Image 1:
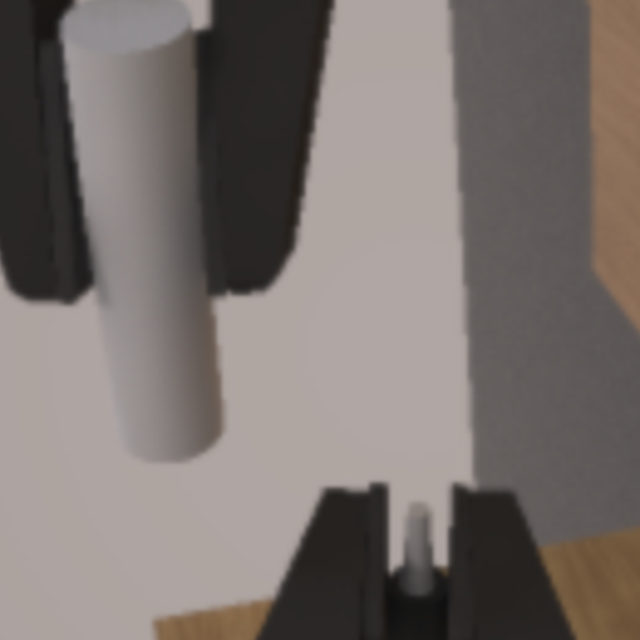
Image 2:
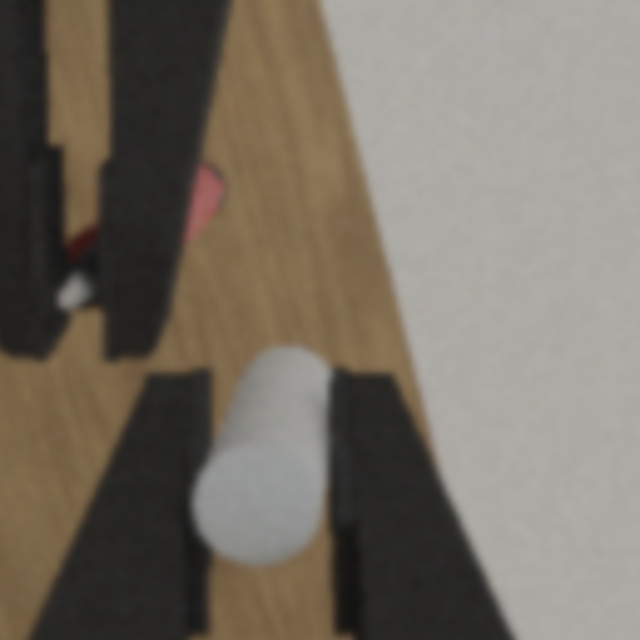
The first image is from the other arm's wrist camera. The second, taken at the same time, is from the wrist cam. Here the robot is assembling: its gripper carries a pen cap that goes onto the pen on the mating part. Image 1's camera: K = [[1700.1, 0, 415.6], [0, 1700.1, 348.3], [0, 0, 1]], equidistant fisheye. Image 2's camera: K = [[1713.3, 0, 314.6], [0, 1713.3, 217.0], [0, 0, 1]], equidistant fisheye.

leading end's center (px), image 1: [170, 427]
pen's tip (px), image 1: [418, 509]
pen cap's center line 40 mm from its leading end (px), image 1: [133, 90]
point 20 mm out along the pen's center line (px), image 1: [420, 350]
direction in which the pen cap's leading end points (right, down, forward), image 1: [-0.01, 0.76, 0.65]
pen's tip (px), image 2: [67, 299]
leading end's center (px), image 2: [287, 393]
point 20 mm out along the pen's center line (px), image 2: [32, 328]
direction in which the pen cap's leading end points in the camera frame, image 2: [0.04, -0.11, 0.99]
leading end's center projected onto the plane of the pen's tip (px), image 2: [287, 393]
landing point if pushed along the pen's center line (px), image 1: [170, 428]
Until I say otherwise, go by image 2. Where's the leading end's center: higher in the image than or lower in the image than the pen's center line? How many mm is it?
lower, 10.8 mm
